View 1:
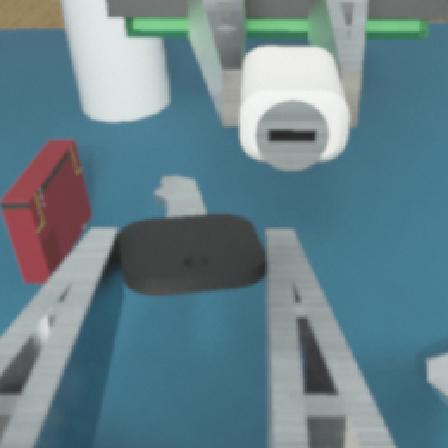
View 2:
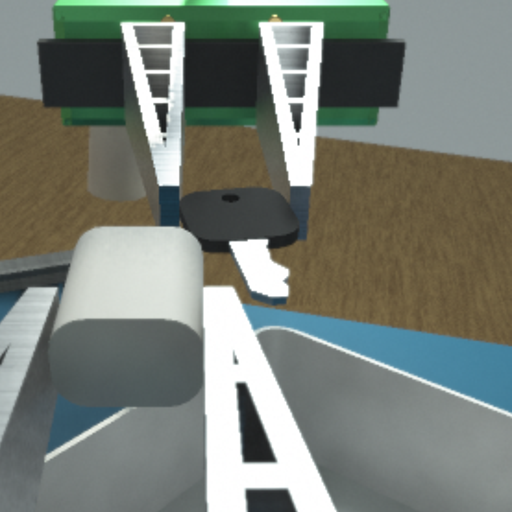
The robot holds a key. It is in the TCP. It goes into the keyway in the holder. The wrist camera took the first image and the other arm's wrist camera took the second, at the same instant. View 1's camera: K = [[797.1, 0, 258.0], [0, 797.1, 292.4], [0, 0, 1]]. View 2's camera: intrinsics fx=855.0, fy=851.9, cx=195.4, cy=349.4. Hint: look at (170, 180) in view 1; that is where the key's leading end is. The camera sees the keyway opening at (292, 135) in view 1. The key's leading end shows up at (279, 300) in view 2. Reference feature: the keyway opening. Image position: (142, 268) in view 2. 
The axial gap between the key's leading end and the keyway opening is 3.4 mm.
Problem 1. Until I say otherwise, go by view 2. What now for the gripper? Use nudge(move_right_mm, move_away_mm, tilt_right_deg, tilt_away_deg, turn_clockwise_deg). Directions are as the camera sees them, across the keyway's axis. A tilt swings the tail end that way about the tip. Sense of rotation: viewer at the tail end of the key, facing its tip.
nudge(-23.7, -9.2, 11, 4, 0)
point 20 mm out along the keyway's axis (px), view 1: (296, 178)
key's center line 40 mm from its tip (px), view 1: (197, 272)
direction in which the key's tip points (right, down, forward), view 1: [-0.20, -0.48, 0.86]
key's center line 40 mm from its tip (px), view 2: (229, 202)
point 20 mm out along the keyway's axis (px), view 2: (148, 220)
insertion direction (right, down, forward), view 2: [0.00, 0.54, -0.84]
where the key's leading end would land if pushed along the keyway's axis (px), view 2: (281, 309)
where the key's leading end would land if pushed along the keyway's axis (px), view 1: (172, 173)
